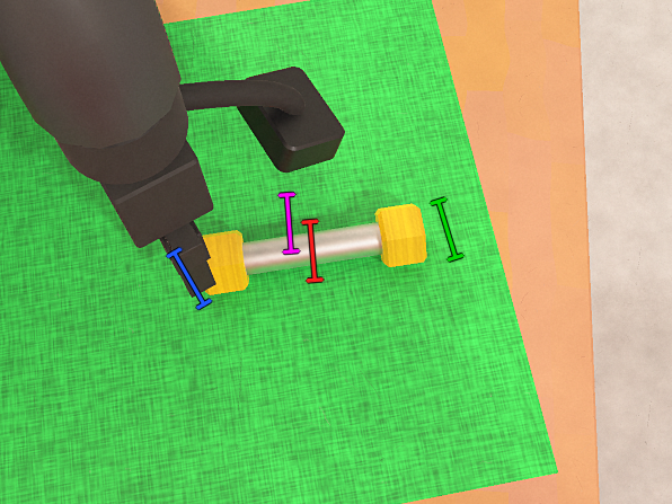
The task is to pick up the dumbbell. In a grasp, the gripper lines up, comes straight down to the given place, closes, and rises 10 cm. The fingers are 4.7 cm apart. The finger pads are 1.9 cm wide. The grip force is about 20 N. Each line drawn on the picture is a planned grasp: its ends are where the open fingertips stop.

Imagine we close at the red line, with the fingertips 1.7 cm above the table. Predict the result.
It's held firmly, and lifts cleanly.
